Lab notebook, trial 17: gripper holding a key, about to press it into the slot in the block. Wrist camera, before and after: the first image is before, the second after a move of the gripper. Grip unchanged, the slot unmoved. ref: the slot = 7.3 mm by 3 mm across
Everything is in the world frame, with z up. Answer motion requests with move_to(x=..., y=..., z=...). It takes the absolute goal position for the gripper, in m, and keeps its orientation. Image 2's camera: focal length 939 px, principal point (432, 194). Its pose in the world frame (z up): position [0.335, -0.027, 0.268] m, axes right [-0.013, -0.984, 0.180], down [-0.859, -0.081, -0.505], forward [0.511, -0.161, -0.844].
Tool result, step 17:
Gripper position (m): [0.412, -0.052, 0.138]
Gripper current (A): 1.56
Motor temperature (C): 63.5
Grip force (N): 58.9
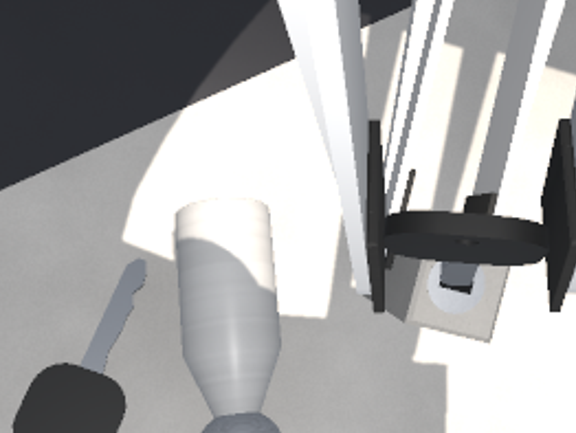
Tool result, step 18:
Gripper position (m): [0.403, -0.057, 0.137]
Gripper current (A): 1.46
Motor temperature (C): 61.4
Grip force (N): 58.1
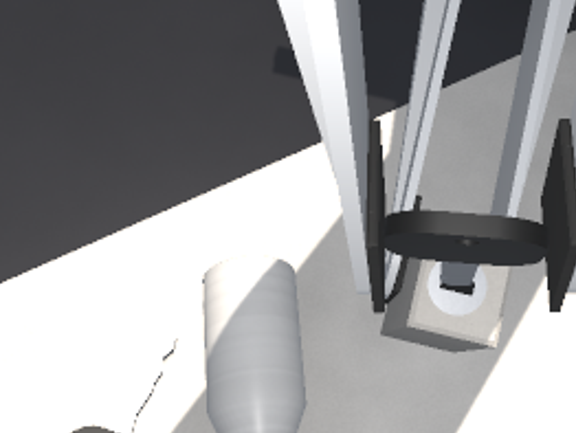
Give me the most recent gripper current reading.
1.46 A
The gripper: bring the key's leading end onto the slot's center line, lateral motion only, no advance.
move_to(x=0.402, y=-0.058, z=0.137)
